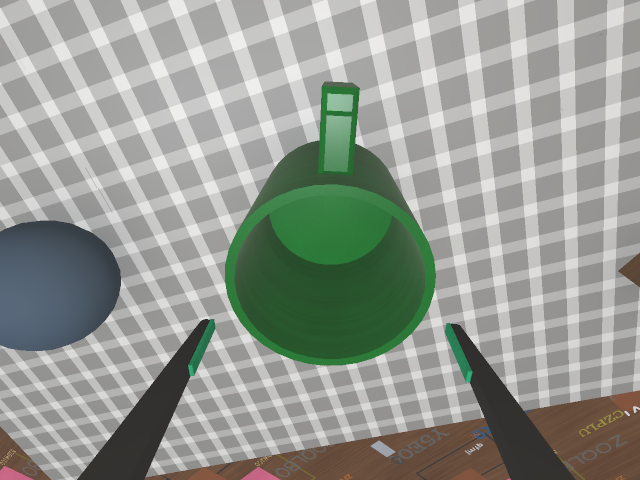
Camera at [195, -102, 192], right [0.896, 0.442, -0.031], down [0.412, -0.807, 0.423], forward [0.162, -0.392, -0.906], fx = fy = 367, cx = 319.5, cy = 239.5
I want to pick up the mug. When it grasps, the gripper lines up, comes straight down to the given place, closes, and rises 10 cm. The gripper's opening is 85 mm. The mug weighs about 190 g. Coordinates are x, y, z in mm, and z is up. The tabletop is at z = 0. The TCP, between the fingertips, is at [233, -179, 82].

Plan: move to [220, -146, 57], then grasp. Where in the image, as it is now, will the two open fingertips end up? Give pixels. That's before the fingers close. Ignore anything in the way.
[230, 209] and [448, 211]

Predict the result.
It's held firmly, and lifts cleanly.

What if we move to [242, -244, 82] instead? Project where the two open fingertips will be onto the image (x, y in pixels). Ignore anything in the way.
[187, 436] and [378, 441]

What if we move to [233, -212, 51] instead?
[211, 331] and [387, 334]
